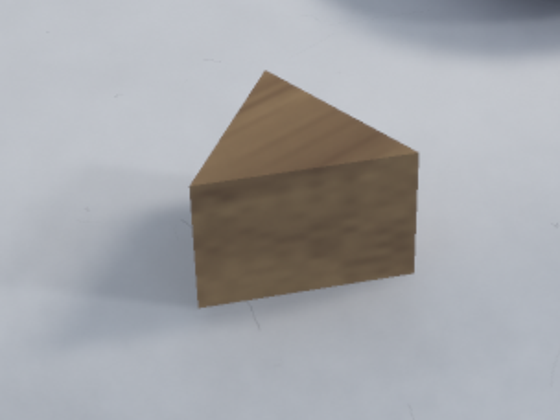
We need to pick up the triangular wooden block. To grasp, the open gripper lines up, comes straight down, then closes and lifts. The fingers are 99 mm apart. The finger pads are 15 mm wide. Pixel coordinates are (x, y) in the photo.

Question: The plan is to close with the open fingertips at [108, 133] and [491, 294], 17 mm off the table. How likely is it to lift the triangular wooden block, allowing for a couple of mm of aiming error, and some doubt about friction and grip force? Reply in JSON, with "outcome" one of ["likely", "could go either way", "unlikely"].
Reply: {"outcome": "could go either way"}
